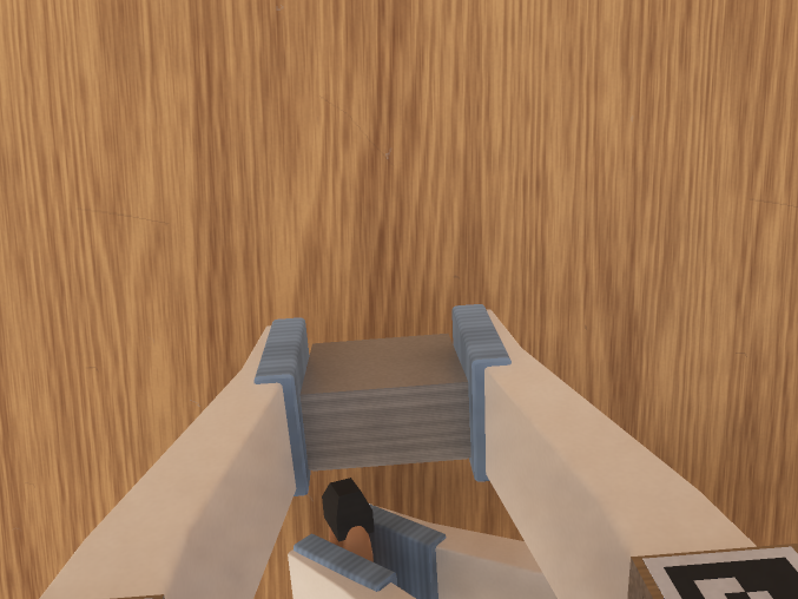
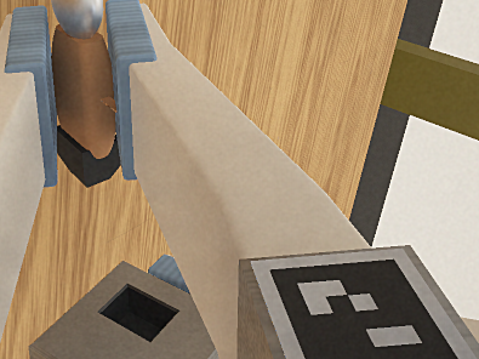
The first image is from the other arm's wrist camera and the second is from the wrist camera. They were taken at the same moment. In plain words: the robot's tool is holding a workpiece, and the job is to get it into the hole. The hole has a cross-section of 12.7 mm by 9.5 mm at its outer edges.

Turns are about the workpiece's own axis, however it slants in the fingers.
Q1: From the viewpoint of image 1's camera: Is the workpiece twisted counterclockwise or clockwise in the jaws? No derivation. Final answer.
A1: Clockwise
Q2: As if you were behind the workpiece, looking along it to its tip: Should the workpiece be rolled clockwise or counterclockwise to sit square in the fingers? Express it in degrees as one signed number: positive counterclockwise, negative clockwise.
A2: -27.7
